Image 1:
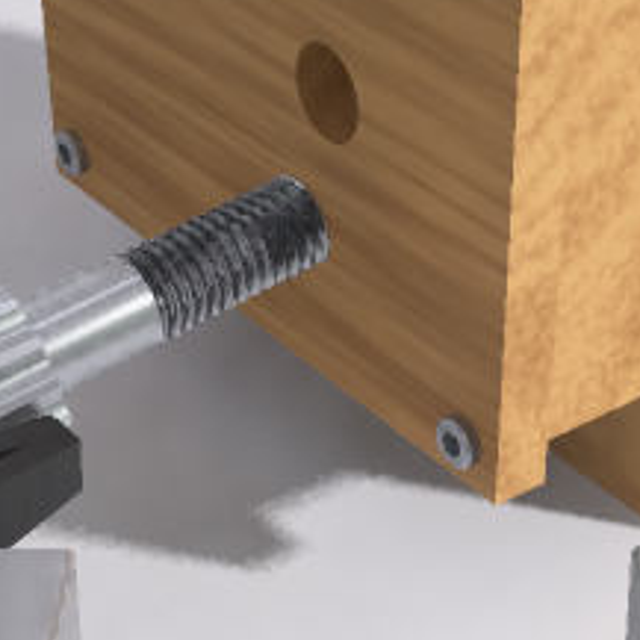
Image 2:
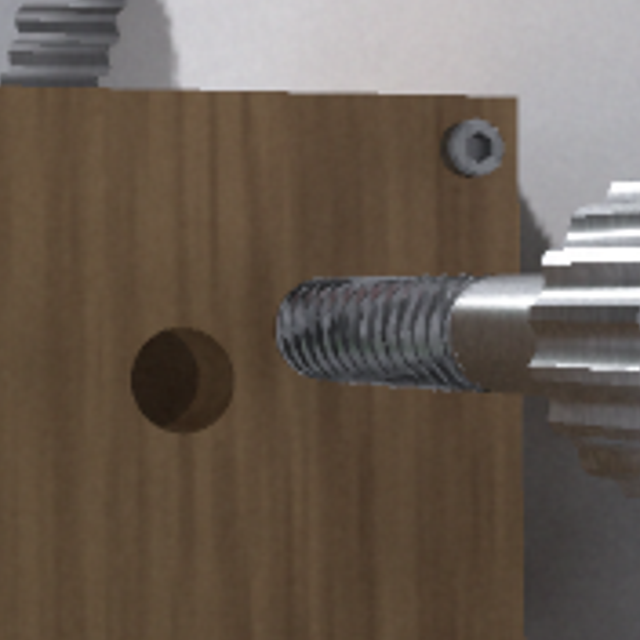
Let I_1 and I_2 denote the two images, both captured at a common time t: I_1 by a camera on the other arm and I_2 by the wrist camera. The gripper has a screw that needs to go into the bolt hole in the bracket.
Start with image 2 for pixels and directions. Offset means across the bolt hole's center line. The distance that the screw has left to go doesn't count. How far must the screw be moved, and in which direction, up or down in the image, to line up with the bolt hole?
6 mm down
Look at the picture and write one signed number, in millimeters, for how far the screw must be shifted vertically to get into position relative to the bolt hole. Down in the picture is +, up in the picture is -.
+6 mm
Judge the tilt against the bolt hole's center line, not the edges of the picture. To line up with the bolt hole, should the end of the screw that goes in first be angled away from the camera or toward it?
away
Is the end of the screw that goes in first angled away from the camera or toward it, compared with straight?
toward
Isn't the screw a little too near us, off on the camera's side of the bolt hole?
No
